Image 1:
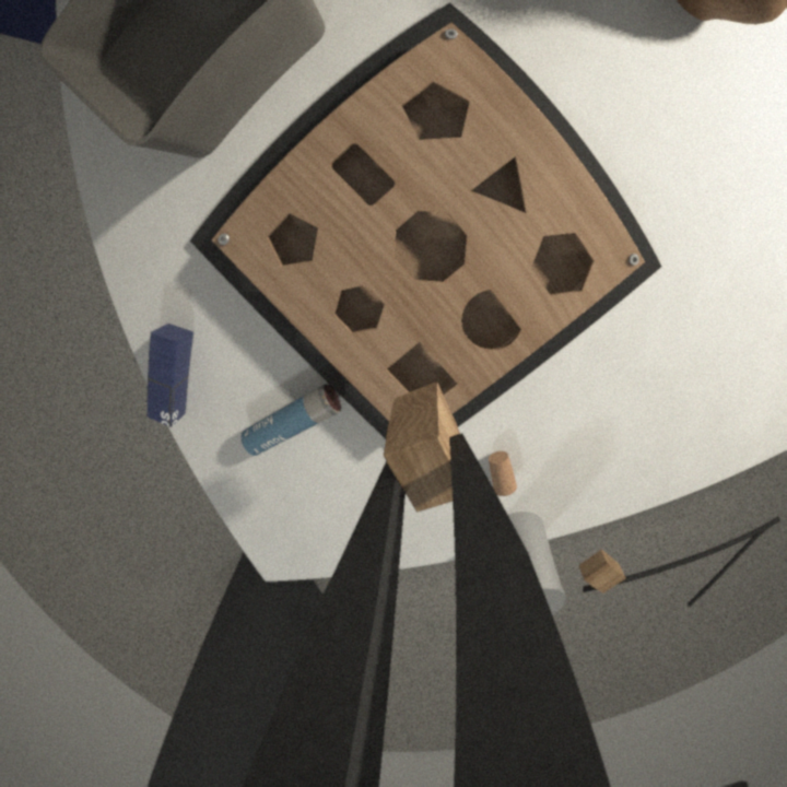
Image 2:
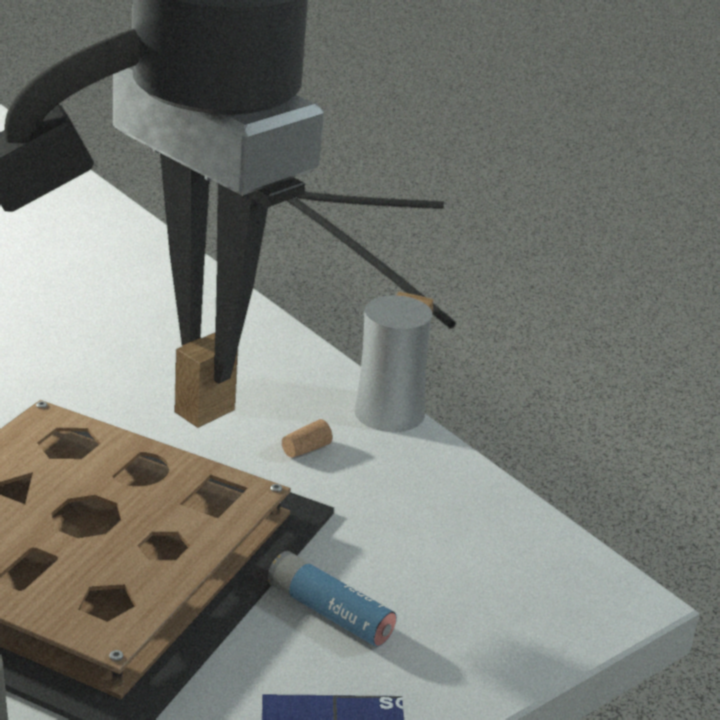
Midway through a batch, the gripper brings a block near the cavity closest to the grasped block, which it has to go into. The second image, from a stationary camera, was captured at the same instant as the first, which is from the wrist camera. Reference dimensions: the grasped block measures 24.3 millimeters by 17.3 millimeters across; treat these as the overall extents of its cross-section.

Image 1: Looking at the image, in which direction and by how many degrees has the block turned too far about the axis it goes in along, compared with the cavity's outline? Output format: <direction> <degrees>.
clockwise 17

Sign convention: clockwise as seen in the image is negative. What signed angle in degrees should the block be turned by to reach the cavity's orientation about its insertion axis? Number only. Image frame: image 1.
17

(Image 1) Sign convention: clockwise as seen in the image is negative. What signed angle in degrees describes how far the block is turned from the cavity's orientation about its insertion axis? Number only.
-17

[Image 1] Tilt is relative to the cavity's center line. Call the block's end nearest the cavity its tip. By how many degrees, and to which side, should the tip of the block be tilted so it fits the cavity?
2° to the left

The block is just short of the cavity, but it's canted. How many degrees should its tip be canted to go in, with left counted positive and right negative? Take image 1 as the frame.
+2°

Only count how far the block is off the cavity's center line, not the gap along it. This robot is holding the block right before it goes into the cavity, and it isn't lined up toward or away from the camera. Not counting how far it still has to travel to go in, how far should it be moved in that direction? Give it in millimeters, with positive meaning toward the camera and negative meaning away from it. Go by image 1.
-4.4 mm

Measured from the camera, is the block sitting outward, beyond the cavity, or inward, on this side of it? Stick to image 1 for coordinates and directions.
Inward

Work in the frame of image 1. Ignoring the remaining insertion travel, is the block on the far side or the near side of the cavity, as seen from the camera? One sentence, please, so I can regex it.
It is on the near side.

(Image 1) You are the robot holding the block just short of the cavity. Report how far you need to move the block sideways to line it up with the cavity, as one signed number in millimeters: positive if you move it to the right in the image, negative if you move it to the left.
-1.9 mm
